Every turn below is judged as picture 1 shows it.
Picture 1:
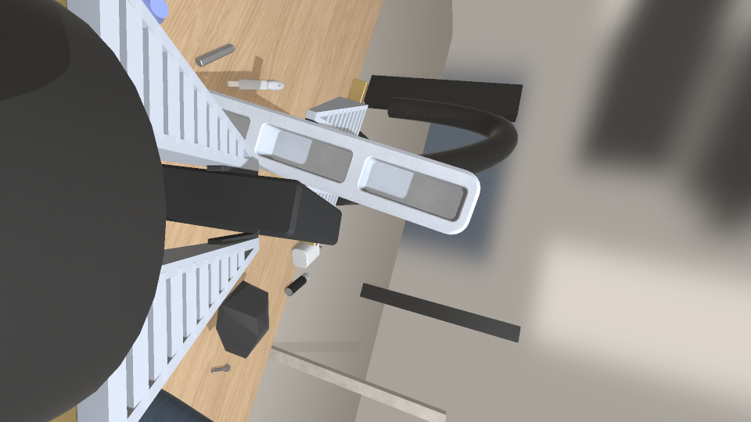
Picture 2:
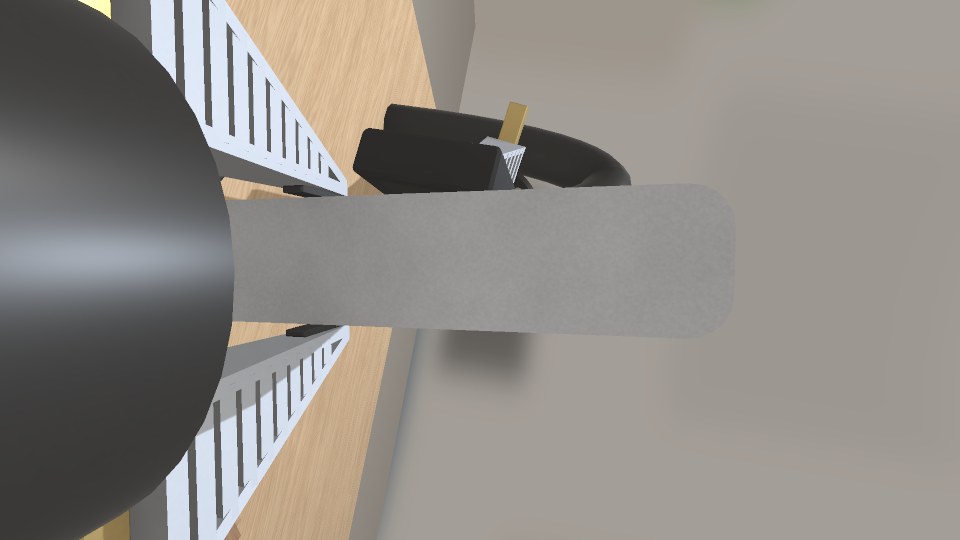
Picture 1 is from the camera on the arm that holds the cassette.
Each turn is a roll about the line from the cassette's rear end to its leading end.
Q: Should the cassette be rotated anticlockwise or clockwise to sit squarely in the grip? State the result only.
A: Anticlockwise

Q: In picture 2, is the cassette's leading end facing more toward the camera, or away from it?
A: Toward

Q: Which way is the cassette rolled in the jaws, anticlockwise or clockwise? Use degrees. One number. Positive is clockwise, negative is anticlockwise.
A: 7
